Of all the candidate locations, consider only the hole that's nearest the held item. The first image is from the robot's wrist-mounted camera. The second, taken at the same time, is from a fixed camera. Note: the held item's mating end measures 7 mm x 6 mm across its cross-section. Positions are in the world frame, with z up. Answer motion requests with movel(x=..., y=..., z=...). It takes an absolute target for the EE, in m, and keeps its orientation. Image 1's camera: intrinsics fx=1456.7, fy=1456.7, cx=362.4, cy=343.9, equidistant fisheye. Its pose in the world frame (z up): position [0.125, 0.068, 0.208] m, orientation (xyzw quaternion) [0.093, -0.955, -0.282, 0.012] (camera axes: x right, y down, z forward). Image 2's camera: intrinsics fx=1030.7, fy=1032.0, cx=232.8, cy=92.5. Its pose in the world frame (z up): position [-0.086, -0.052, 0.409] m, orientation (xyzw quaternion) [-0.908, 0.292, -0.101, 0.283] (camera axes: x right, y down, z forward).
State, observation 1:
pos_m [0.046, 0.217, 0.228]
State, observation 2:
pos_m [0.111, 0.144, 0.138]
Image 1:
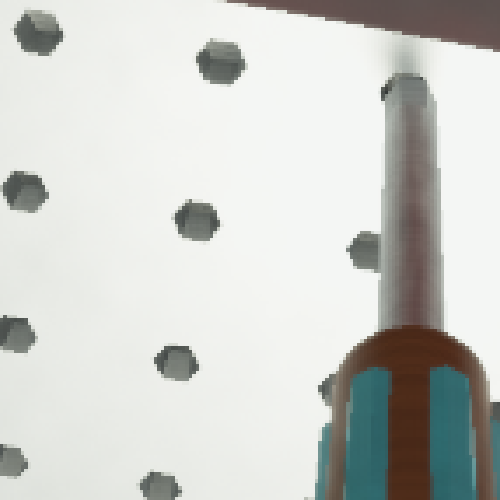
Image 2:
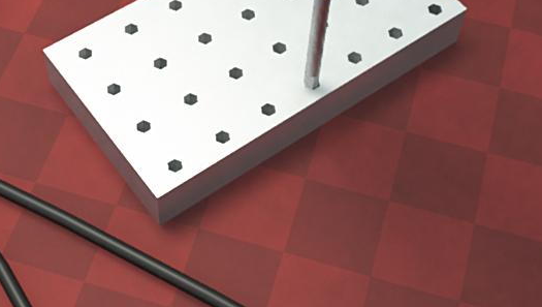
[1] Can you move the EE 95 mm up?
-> movel(x=0.111, y=0.144, z=0.233)
